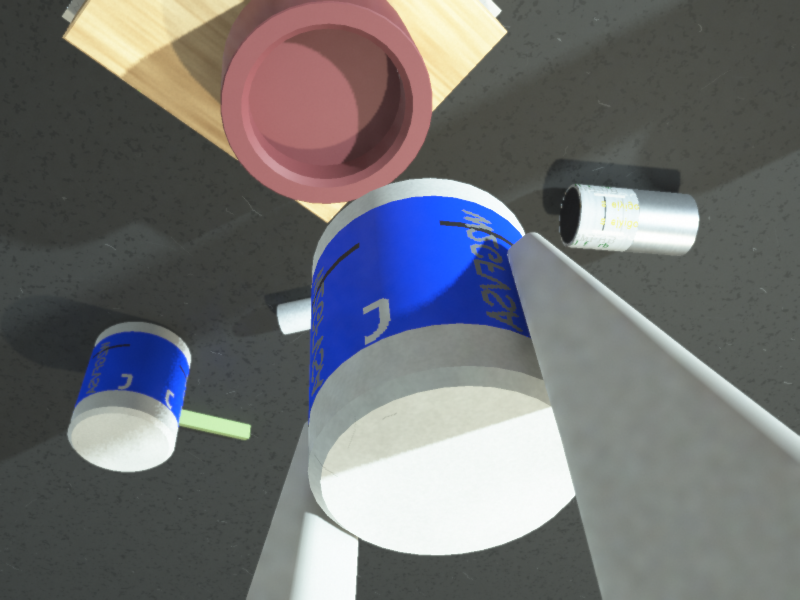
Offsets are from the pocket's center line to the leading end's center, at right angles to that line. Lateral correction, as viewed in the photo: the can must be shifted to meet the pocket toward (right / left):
Left
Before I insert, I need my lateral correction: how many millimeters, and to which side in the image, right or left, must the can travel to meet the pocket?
11.7 mm, left
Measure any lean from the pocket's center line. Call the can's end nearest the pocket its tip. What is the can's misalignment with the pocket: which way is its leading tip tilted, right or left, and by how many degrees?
Right, 5 degrees
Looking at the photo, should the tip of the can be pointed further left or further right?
It should be pointed further left.
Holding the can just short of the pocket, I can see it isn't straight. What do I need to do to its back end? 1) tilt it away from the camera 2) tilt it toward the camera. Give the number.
2
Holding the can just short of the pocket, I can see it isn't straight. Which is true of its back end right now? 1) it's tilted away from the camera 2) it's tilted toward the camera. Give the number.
1
